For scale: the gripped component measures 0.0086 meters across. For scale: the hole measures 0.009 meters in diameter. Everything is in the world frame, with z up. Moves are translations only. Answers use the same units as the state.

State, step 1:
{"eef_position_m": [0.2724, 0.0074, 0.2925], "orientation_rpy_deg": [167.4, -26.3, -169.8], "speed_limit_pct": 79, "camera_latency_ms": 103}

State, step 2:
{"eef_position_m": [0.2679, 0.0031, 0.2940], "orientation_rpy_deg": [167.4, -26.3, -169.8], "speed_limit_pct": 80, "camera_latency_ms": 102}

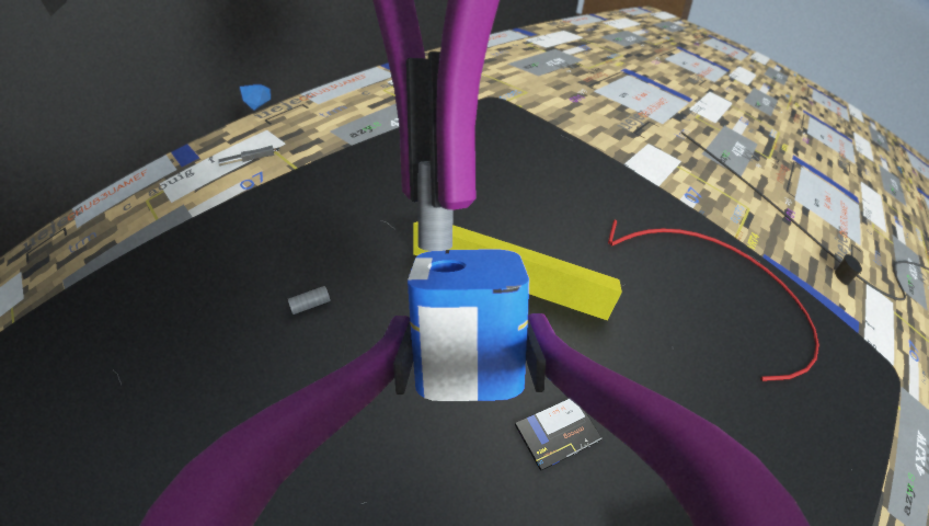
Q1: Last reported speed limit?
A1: 80%
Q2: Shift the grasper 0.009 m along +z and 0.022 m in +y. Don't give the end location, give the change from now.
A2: [0.0000, 0.0220, 0.0090]
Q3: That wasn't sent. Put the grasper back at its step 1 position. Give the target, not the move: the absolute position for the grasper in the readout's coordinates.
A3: [0.2724, 0.0074, 0.2925]
